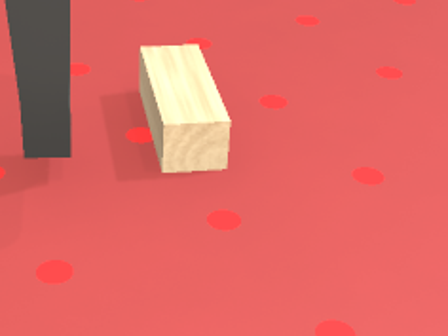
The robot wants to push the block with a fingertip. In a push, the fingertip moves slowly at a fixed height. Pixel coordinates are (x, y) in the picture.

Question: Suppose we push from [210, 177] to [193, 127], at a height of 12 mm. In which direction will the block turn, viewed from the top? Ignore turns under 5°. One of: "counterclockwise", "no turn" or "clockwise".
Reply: no turn
